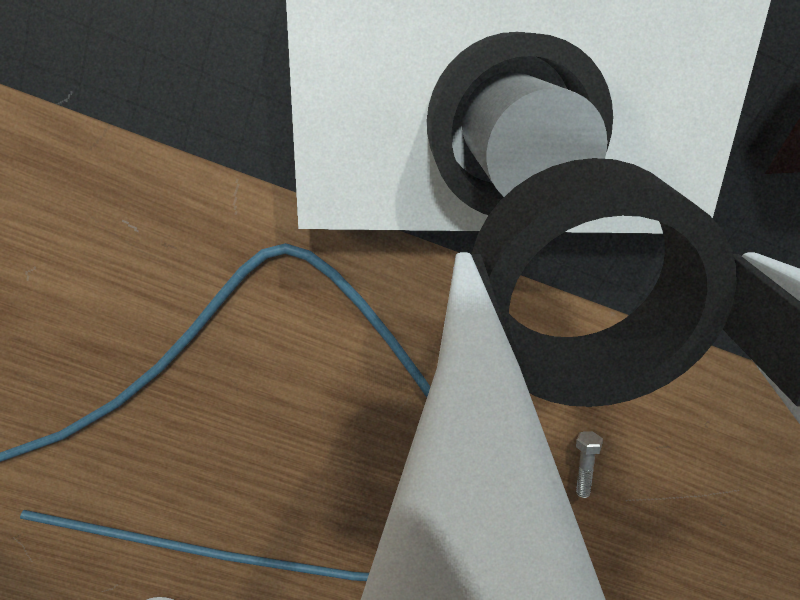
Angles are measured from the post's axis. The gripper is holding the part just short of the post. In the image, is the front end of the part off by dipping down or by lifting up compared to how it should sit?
up
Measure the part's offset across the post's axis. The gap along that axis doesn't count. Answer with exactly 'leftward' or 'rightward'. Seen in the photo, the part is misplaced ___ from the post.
rightward
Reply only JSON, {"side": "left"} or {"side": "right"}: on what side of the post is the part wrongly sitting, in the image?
{"side": "right"}
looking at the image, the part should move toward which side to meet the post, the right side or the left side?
the left side
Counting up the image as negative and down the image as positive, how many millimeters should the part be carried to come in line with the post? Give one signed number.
-17.9 mm
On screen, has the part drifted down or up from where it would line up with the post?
Down
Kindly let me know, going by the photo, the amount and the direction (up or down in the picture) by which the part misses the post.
Down, 17.9 mm
